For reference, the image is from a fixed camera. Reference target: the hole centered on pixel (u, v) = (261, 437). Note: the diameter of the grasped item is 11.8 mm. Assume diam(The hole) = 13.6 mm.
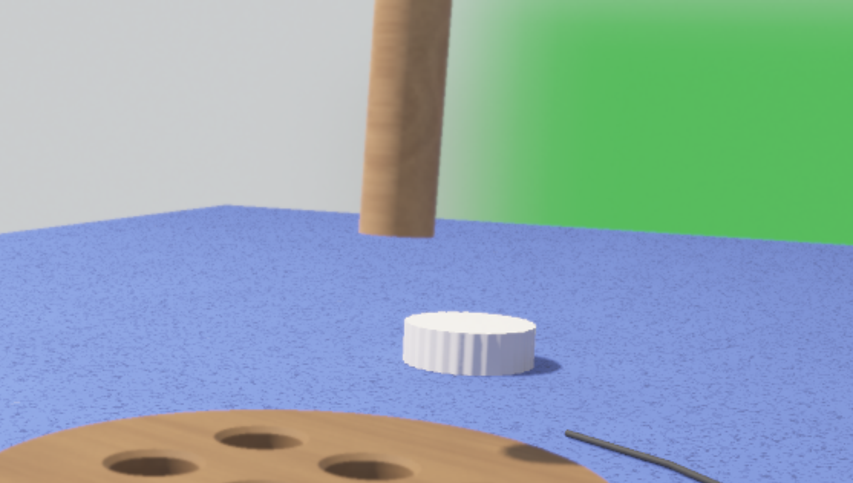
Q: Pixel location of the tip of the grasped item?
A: [396, 234]

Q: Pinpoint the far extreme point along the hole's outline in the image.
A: [263, 427]

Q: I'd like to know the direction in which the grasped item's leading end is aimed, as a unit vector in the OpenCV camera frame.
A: [-0.06, 0.98, 0.17]

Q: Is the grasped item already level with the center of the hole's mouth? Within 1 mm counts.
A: no

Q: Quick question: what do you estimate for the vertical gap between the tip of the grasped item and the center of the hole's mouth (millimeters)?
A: 33.5 mm

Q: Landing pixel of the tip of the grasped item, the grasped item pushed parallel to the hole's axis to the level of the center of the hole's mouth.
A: [387, 444]

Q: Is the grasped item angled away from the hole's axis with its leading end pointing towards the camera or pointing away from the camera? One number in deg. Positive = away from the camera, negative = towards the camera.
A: -2

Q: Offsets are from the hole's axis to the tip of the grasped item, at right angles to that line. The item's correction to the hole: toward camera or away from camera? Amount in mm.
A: Away from camera, 1.8 mm.

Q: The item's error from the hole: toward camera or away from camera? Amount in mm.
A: Toward camera, 1.8 mm.

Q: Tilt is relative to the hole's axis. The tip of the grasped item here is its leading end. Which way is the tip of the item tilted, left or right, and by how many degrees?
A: Left, 2 degrees

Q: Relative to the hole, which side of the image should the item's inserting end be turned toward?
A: Right
